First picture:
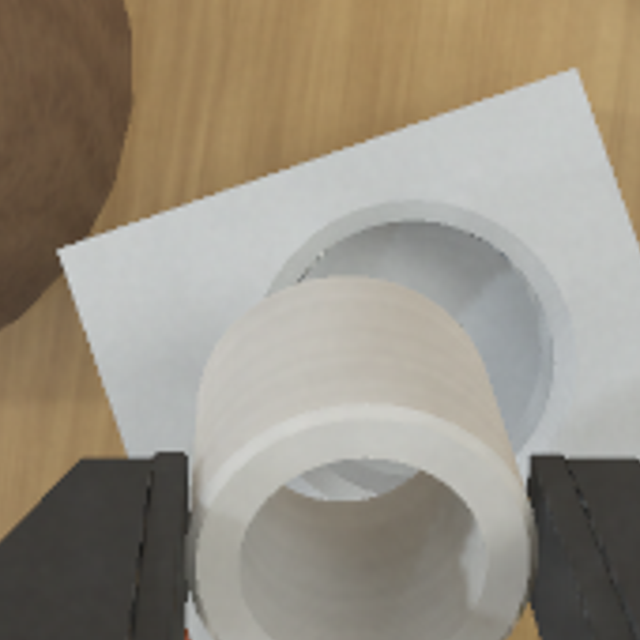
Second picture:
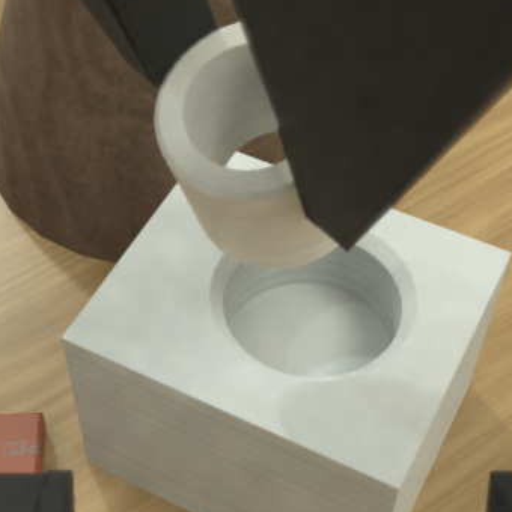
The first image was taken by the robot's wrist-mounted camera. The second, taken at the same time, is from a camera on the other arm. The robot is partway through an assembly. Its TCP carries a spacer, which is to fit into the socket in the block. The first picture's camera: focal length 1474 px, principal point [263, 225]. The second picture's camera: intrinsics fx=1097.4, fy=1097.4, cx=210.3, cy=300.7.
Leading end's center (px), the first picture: [343, 411]
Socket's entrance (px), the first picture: [413, 361]
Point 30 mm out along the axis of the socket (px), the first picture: [417, 401]
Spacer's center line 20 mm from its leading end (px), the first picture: [359, 543]
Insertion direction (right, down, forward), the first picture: [0.09, -0.01, 1.00]
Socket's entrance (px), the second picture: [312, 294]
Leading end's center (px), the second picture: [280, 186]
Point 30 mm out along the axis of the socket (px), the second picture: [326, 155]
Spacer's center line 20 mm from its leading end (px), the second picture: [256, 117]
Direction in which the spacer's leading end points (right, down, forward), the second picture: [0.20, 0.33, 0.92]
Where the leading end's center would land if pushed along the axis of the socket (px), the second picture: [275, 279]
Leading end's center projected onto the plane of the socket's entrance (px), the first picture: [351, 383]
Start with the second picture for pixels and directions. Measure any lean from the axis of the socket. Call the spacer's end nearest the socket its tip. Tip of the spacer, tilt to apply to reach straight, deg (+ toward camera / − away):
19°
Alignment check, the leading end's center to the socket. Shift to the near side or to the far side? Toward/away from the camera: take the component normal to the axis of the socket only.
Near side
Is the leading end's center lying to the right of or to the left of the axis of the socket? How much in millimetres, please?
Left, 6 mm
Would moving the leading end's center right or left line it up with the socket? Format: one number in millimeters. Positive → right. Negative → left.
+6
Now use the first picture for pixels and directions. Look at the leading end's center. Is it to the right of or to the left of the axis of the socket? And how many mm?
Left, 6 mm
